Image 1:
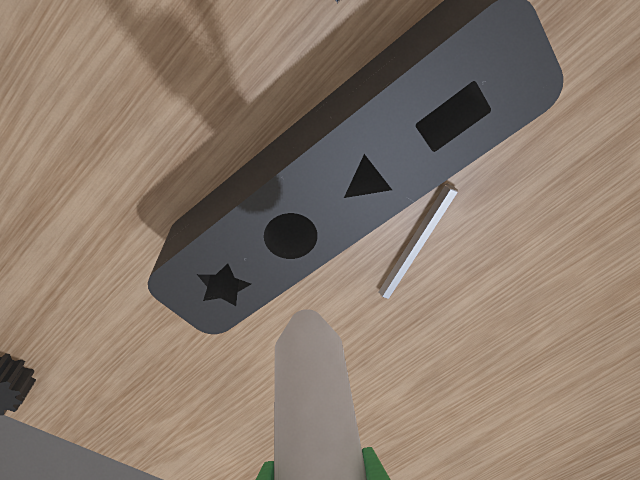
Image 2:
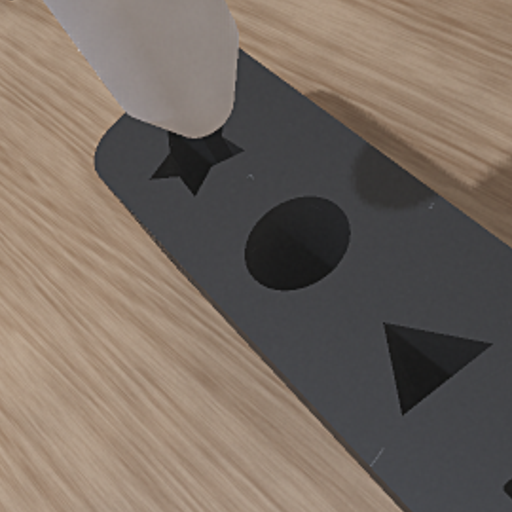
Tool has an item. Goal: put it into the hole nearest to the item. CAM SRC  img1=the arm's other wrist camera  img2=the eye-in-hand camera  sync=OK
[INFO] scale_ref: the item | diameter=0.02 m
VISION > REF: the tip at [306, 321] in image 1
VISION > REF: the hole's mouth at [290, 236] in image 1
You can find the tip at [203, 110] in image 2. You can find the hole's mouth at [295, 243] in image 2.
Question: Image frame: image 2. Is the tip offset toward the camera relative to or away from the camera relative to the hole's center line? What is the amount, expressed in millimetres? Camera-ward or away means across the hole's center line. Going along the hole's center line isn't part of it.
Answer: Toward, 3.4 mm
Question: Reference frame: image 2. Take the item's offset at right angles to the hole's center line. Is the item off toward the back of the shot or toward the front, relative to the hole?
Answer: Toward the front
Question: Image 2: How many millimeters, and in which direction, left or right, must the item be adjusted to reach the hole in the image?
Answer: 2.2 mm, right
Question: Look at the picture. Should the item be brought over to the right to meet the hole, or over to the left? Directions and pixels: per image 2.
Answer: right
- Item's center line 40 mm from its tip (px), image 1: [316, 436]
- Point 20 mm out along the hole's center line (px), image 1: [291, 264]
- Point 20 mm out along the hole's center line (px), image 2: [266, 192]
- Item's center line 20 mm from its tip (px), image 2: [152, 25]
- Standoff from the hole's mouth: 51.0 mm
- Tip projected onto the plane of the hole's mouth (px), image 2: [293, 260]
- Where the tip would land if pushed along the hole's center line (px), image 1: [300, 237]
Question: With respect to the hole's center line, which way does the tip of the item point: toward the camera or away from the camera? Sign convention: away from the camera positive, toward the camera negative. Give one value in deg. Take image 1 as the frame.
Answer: 0.1
